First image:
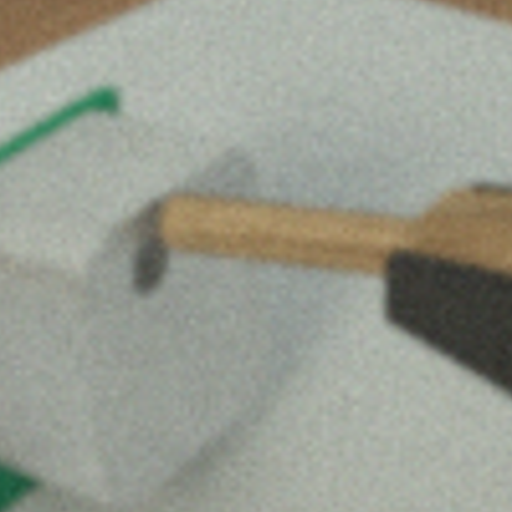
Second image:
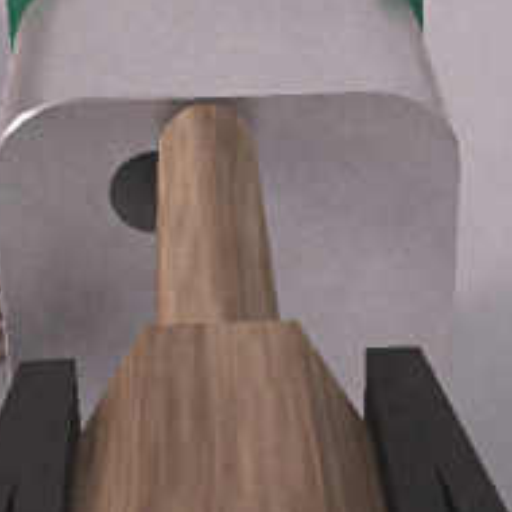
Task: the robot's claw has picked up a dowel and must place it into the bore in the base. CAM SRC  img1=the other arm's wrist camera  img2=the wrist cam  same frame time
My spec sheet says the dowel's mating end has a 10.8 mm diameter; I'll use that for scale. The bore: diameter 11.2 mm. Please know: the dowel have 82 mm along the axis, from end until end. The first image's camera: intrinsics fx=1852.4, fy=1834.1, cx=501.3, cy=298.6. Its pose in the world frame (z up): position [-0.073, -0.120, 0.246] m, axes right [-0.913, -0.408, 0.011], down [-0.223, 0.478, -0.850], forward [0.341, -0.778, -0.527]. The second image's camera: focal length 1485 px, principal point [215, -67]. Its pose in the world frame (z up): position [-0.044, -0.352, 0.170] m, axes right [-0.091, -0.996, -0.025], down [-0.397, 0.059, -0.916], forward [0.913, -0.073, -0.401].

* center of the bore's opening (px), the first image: [151, 266]
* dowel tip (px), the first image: [179, 221]
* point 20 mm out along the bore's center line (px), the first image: [243, 293]
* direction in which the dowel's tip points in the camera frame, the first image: [-0.88, -0.11, 0.47]
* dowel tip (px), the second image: [207, 150]
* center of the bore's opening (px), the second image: [158, 192]
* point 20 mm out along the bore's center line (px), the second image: [156, 303]
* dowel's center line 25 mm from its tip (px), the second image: [213, 254]
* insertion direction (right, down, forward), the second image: [-0.03, -0.40, 0.92]
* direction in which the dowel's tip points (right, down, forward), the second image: [-0.03, -0.25, 0.97]
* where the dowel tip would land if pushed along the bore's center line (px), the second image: [206, 137]
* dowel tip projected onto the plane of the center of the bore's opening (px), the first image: [167, 218]
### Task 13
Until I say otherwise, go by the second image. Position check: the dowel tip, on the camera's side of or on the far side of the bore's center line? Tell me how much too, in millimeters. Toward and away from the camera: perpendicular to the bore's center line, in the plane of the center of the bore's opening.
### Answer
7.3 mm to the camera's side
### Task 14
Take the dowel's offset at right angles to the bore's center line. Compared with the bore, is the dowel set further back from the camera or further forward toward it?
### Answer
Further forward
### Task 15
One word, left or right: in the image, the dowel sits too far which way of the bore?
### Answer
right
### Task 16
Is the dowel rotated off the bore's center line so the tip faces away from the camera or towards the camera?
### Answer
away
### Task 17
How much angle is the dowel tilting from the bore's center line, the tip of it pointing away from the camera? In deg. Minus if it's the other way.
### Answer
9
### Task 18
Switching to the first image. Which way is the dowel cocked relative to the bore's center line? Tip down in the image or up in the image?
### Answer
down
